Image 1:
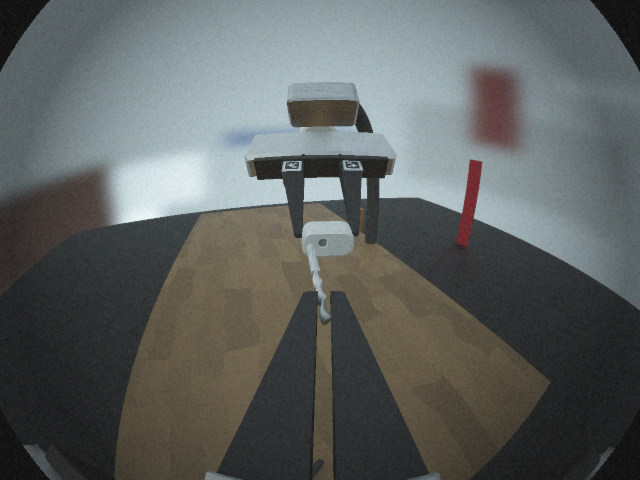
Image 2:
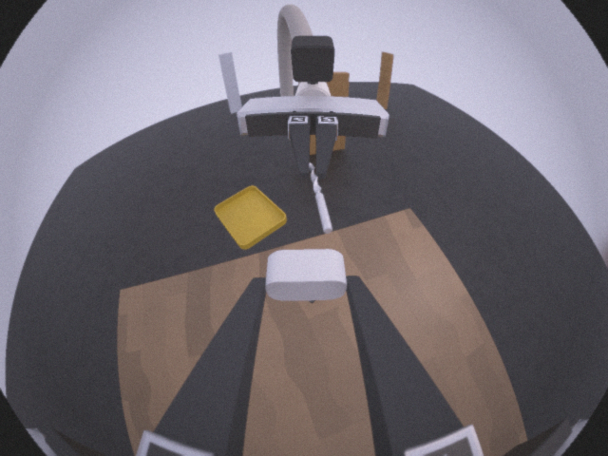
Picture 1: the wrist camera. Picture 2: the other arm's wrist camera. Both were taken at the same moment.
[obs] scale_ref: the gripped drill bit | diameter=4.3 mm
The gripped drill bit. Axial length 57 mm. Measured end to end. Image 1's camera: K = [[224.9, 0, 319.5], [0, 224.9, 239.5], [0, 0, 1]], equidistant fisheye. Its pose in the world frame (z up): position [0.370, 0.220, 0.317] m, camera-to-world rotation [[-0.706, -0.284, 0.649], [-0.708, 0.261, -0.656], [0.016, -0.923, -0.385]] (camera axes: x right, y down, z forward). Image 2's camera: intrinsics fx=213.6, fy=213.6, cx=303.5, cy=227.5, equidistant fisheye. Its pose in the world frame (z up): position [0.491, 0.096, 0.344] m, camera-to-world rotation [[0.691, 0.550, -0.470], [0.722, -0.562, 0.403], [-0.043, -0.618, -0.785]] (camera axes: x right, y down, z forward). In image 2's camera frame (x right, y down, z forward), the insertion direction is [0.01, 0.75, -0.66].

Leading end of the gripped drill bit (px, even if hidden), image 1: (310, 246)
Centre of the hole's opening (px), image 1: (323, 243)
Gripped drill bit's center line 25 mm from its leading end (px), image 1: (315, 271)
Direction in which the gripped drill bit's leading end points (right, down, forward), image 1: [-0.14, -0.43, 0.89]
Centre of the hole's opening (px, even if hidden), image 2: (312, 257)
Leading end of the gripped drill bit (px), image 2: (328, 231)
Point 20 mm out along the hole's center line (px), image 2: (311, 224)
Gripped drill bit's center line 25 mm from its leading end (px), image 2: (319, 196)
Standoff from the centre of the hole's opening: 12 mm
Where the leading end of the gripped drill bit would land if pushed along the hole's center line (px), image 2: (330, 252)
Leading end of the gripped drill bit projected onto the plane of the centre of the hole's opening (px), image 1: (310, 237)
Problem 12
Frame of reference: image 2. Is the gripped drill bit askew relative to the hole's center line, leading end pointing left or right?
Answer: Right
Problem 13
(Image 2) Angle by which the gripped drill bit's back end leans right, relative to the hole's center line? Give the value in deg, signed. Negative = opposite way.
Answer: -6
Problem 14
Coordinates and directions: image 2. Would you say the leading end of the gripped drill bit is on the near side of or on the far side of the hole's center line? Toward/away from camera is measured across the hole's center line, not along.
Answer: Near side
